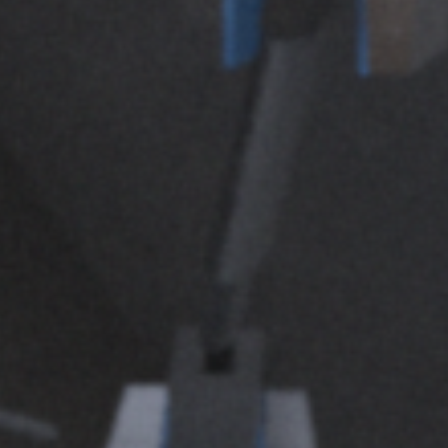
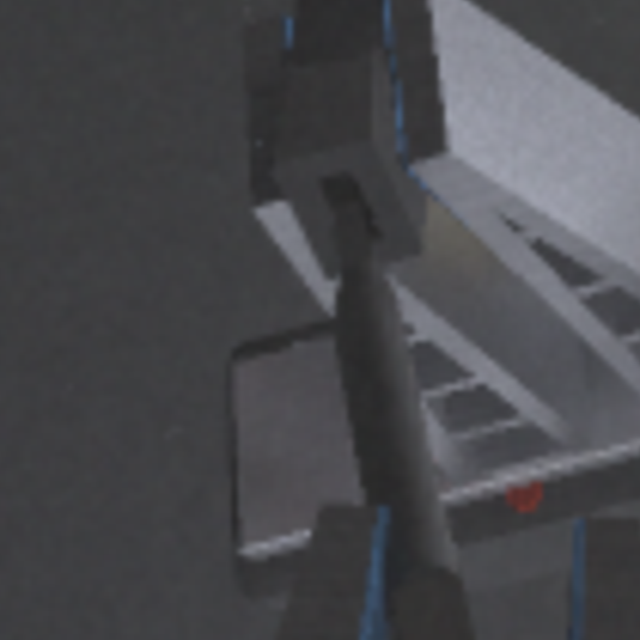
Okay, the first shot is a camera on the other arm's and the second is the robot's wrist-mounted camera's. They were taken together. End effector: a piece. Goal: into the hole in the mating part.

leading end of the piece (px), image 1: (218, 334)
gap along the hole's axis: 2.2 mm
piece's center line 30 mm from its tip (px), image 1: (287, 53)
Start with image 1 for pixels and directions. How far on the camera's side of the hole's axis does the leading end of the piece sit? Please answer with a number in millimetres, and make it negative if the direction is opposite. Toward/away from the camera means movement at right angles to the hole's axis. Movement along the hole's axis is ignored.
0.1
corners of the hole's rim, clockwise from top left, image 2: (316, 183), (349, 174), (380, 237), (347, 247)
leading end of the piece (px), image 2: (347, 231)
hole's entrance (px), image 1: (217, 356)
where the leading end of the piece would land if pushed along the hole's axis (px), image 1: (218, 357)
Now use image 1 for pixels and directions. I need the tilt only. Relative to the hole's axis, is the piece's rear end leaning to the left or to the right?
right
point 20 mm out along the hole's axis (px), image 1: (224, 153)
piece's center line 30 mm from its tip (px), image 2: (419, 583)
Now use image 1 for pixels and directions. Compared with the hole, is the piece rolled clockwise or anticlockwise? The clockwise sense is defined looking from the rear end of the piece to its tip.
clockwise
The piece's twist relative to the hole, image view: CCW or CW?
CW
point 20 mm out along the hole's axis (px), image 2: (328, 420)
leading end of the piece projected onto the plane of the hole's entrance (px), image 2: (349, 211)
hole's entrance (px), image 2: (348, 210)
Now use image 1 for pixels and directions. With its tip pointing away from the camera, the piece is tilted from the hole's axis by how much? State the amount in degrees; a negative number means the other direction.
8.6
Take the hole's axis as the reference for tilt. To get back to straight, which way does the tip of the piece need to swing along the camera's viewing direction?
Toward the camera
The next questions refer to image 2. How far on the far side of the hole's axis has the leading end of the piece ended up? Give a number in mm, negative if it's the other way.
0.1
